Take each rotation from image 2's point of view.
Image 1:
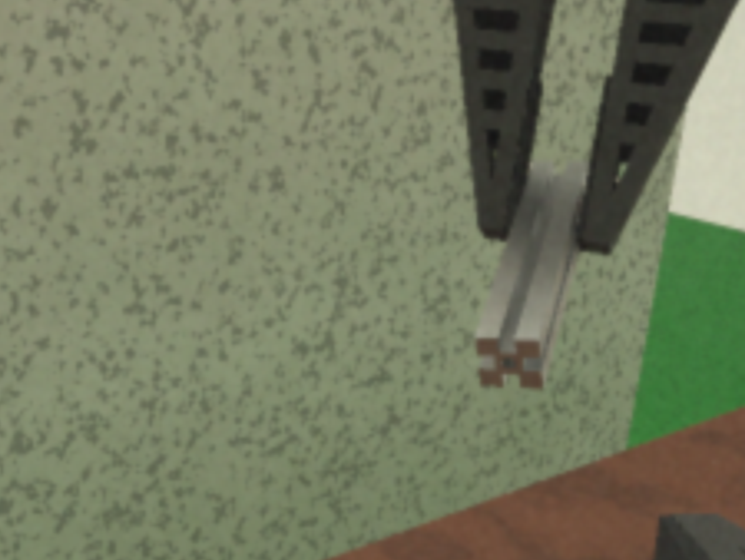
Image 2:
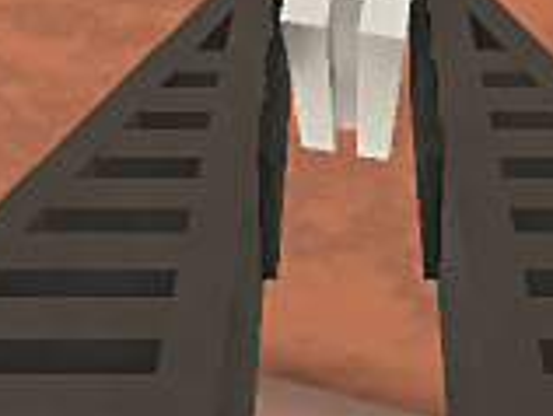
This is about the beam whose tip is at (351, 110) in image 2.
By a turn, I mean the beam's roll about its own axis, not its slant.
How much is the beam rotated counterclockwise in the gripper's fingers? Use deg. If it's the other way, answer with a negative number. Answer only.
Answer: -9
